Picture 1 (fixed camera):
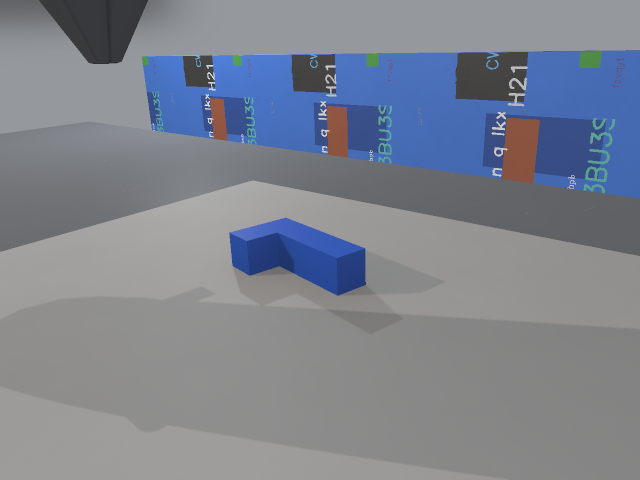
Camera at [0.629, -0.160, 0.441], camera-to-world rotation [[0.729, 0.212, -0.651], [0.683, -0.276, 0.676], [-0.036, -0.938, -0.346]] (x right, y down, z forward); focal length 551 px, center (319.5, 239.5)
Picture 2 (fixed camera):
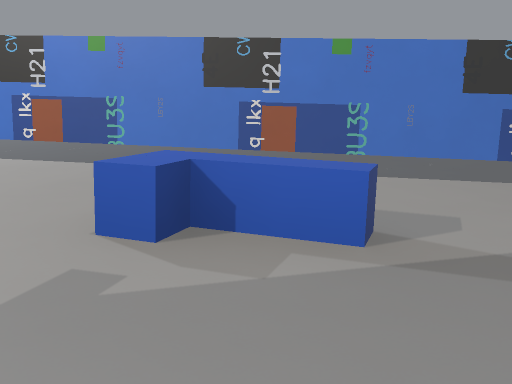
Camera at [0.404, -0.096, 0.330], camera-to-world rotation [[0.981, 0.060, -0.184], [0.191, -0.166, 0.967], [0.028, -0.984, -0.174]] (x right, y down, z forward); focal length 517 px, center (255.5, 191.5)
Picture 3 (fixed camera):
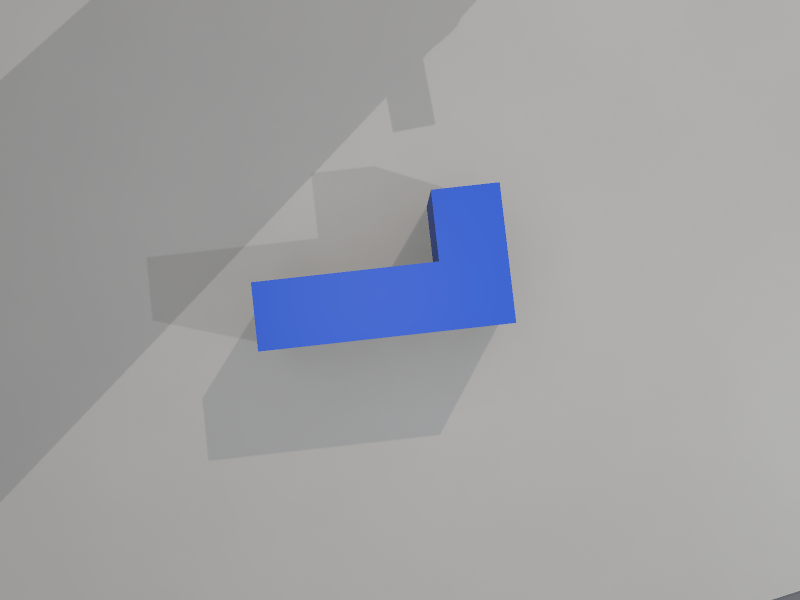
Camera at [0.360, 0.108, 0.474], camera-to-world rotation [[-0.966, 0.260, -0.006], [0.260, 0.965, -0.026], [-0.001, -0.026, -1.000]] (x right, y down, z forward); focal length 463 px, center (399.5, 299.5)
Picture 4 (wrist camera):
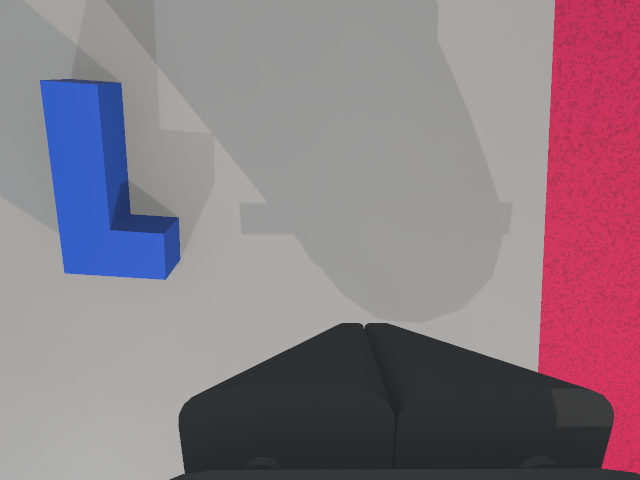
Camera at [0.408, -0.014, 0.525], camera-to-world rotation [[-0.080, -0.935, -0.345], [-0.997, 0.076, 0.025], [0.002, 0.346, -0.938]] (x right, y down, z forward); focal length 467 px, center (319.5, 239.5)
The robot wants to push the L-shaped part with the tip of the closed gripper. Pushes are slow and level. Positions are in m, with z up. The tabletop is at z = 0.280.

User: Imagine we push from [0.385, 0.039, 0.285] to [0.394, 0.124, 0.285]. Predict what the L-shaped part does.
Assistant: It slides, and turns counterclockwise by about 50° (seen from above).
